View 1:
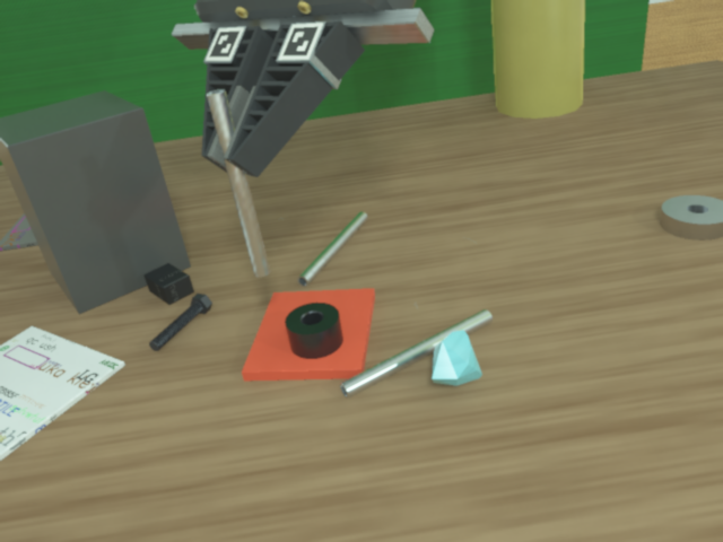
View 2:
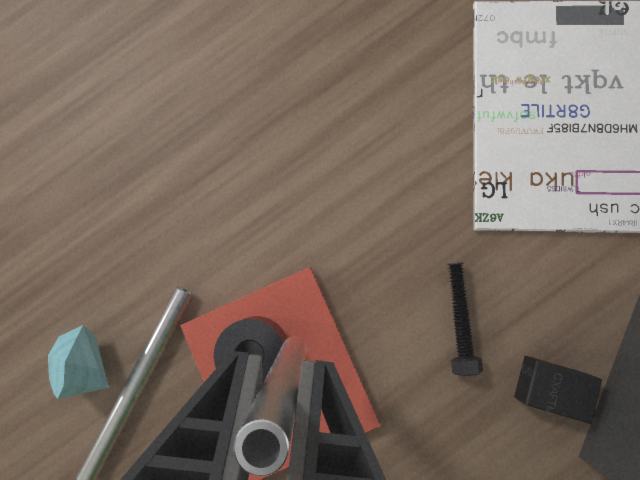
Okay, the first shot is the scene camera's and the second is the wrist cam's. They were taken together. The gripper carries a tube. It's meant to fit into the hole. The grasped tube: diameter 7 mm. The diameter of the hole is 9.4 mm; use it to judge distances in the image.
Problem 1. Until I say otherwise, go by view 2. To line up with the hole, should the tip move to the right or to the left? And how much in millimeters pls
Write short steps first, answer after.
Tip at (294, 348), hole at (249, 355)
Gap along the axis ≈ 22.9 mm
Pushed straight in, it lands at (301, 338)
Its miss has a component of 52.0 px to the right
Scale that way ≈ 2.99 px/mm
Offset = 52.0 / 2.99 = 17.4 mm
=> Left, 17.4 mm
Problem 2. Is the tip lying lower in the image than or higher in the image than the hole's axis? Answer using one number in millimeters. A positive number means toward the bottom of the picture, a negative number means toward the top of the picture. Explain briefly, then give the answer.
Tip at (294, 348), hole at (249, 355)
Gap along the axis ≈ 22.9 mm
Pushed straight in, it lands at (301, 338)
Its miss has a component of 17.3 px toward the top of the picture
Scale that way ≈ 3.05 px/mm
Offset = 17.3 / 3.05 = 5.7 mm
=> -5.7
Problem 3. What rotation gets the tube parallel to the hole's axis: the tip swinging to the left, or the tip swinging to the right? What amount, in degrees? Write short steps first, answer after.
Tip at (294, 348)
50 mm back along its center line: (279, 393)
If it were straight, that would be at (267, 388)
The difference has a component of 11.9 px to the right
At about 5.52 px/mm, that's 11.9 / 5.52 = 2.2 mm
Its back end leans asin(2.2 / 50) = 3° that way, so its tip points to the left
=> Right, 3 degrees
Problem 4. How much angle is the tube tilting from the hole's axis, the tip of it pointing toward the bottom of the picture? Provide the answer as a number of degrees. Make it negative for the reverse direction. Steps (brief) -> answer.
Tip at (294, 348)
50 mm back along its center line: (279, 393)
If it were straight, that would be at (267, 388)
The difference has a component of 5.3 px toward the bottom of the picture
At about 5.66 px/mm, that's 5.3 / 5.66 = 0.9 mm
Its back end leans asin(0.9 / 50) = 1° that way, so its tip points toward the top of the picture
=> -1
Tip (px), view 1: (262, 272)
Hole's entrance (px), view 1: (312, 317)
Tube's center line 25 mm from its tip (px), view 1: (248, 219)
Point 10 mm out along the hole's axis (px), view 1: (308, 298)
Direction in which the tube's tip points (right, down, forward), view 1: [0.15, 0.87, 0.48]
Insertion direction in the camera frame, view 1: [0.12, 0.85, 0.51]
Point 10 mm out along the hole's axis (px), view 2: (243, 360)
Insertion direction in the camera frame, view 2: [0.04, 0.07, 1.00]
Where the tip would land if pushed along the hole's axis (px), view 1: (272, 316)
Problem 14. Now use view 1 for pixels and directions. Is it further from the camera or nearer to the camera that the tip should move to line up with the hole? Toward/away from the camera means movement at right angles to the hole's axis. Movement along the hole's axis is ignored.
Nearer
